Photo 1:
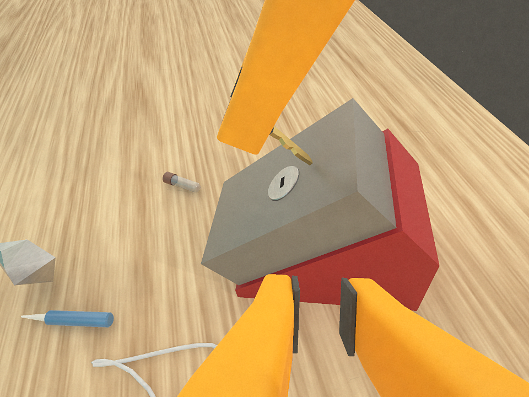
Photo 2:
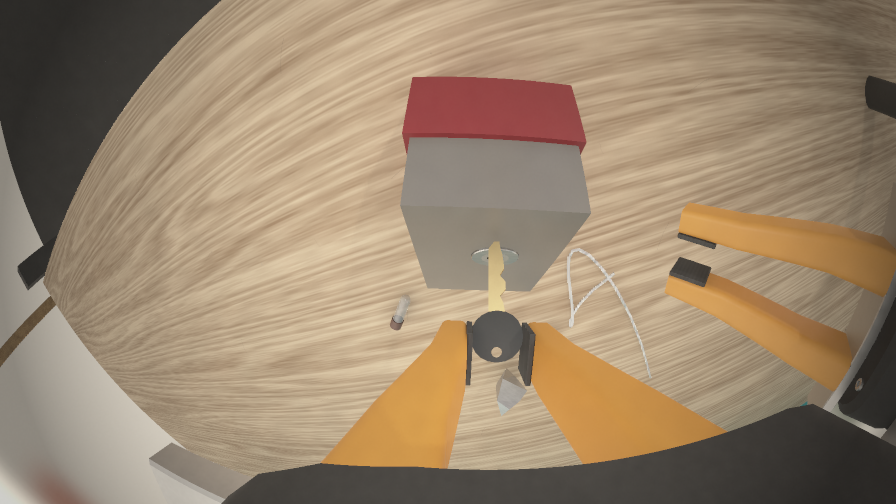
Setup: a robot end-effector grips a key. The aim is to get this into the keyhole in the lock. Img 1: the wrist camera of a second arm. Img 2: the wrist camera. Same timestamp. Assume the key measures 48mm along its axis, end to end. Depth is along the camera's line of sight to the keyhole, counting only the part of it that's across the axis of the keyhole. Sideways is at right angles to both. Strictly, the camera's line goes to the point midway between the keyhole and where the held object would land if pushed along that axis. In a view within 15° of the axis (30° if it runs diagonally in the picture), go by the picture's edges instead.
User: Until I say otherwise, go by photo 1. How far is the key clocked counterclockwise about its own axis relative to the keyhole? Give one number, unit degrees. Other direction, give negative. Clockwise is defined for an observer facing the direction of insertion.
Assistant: 8

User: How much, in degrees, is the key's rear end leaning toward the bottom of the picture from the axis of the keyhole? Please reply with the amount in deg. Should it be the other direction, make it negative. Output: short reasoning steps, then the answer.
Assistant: Tip at (311, 163)
20 mm back along its center line: (283, 140)
If it were straight, that would be at (284, 139)
The difference has a component of 1.5 px toward the bottom of the picture
At about 2.09 px/mm, that's 1.5 / 2.09 = 0.7 mm
Its rear end leans asin(0.7 / 20) = 2° that way, so its tip points toward the top of the picture
=> 2

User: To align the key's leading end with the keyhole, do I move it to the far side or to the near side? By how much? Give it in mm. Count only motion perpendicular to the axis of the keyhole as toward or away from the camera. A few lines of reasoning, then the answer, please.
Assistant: Photo 1: tip at (311, 163), keyhole at (282, 182)
Photo 2: tip at (496, 242), keyhole at (495, 258)
Let g be the gap along the axis, d the offset away from photo 1's camera, and s the offset downward in photo 1
s ≈ -17.4 mm
In photo 1 it looks -5.2 mm out along the axis: 0.87 g + 0.49 d + 0.03 s = -5.2
In photo 2 it looks 0.8 mm across the axis (right is positive): -0.87 d + 0.49 s = 0.8
Solving: g = 0.7 mm, d = -10.7 mm
=> Far side, 10.7 mm

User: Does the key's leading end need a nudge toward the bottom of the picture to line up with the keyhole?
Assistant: Yes

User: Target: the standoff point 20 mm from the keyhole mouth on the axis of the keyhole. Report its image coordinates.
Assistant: (256, 160)

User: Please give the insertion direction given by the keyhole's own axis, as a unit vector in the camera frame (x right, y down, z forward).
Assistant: [0.70, 0.53, 0.48]

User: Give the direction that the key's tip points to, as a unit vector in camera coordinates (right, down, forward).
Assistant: [0.73, 0.51, 0.46]

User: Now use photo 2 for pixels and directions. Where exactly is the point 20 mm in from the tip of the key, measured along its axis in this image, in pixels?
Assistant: (497, 290)

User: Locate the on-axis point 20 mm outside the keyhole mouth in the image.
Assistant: (494, 300)

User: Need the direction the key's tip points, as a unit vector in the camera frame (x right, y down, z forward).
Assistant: [0.04, -0.94, 0.33]

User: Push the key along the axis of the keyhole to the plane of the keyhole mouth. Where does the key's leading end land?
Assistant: (496, 240)

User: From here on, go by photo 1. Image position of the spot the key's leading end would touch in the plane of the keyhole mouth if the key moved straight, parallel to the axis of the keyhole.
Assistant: (311, 163)

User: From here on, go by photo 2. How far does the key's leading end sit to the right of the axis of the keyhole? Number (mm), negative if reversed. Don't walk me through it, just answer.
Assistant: 0.8

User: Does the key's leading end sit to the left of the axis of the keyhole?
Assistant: No
